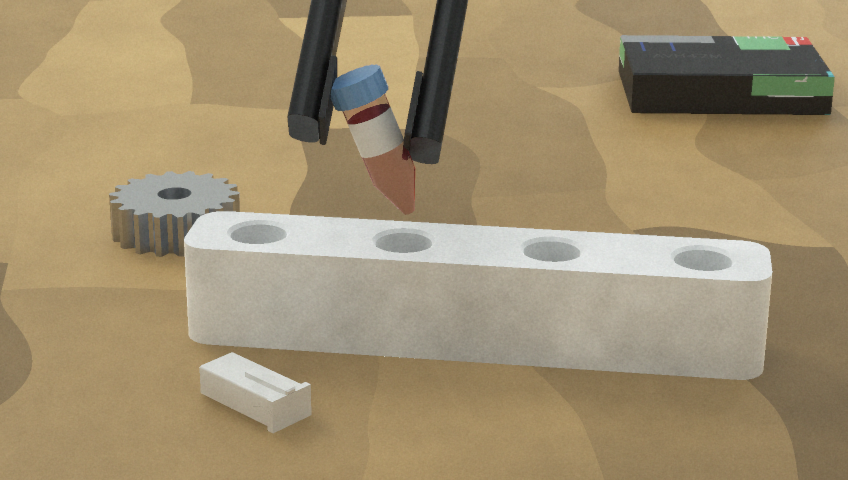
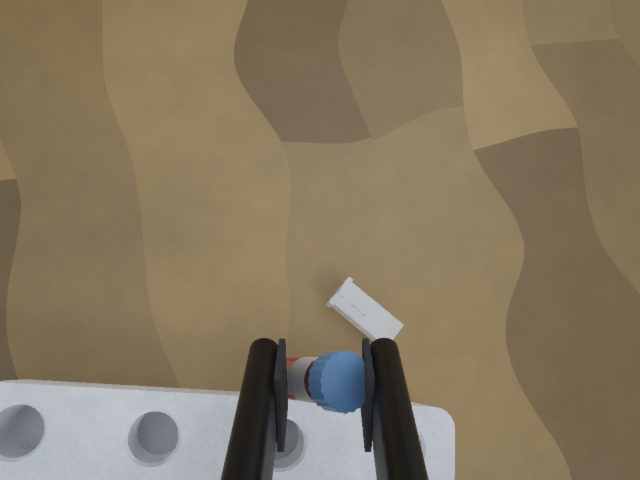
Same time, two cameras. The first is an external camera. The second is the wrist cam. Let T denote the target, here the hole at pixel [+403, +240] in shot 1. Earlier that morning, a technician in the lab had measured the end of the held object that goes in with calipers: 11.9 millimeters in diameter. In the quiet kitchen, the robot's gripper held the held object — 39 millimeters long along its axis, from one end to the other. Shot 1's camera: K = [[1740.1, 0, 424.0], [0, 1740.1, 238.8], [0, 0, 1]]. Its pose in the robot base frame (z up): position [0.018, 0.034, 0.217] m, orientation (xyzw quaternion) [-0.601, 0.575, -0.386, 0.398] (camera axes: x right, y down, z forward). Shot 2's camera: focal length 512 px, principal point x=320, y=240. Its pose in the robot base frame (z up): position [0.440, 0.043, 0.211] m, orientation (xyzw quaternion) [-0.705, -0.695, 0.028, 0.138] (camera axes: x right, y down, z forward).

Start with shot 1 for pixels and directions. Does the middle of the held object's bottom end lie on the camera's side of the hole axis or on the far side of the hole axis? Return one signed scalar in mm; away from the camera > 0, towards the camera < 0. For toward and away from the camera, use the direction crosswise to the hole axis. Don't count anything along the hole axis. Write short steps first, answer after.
Leading end at x=409, y=212, hole at x=403, y=240
Gap along the axis ≈ 17.2 mm
Pushed straight in, it lands at x=409, y=271
Its miss has a component of 31.3 px towards the camera
Scale that way ≈ 1.44 px/mm
Offset = 31.3 / 1.44 = 21.7 mm
=> -21.7
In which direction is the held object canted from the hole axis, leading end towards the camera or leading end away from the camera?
Towards
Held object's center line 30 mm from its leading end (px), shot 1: x=366, y=110
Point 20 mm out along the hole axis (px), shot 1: x=404, y=173
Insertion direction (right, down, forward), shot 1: [-0.01, 0.92, 0.38]
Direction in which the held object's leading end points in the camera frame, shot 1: [0.36, 0.87, 0.33]
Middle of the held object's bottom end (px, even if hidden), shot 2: x=276, y=377
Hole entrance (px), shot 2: x=280, y=443
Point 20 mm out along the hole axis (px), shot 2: x=286, y=453
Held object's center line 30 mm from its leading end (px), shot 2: x=326, y=380
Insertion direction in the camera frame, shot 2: [-0.15, 0.23, 0.96]
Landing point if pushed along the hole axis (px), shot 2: x=272, y=376
